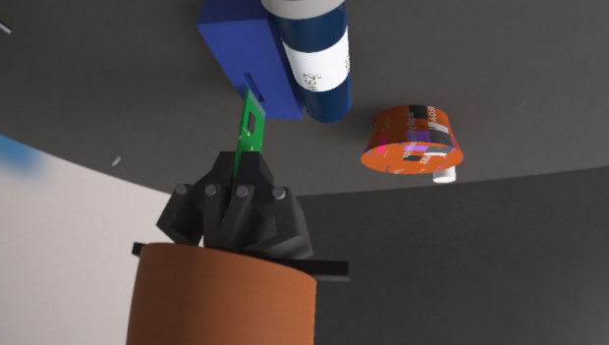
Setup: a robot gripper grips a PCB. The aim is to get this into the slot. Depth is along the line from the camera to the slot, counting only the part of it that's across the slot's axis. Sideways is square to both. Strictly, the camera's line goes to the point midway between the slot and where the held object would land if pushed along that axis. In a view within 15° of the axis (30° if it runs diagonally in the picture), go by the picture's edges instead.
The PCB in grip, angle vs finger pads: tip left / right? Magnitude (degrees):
Left, 1°
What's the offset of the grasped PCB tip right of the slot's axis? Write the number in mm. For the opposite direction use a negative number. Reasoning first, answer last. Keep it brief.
Tip at (256, 100), slot at (253, 89)
Gap along the axis ≈ 2.0 mm
Pushed straight in, it lands at (257, 97)
Its miss has a component of 4.8 px right
Scale that way ≈ 2.02 px/mm
Offset = 4.8 / 2.02 = 2.4 mm
Final answer: 2.4
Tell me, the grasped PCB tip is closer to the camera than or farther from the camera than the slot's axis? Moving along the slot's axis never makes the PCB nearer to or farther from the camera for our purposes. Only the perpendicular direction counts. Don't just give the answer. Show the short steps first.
Tip at (256, 100), slot at (253, 89)
Gap along the axis ≈ 2.0 mm
Pushed straight in, it lands at (257, 97)
Its miss has a component of 7.4 px farther from the camera
Scale that way ≈ 0.95 px/mm
Offset = 7.4 / 0.95 = 7.8 mm
Final answer: Farther
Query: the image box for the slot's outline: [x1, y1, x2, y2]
[241, 73, 264, 102]
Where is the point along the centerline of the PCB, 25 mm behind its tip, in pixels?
(249, 148)
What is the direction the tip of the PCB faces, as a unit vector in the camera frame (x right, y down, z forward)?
[-0.01, -0.94, 0.33]
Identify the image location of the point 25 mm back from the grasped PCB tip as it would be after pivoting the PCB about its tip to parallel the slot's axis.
(248, 148)
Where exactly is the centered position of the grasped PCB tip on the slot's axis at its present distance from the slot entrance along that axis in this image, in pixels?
(253, 92)
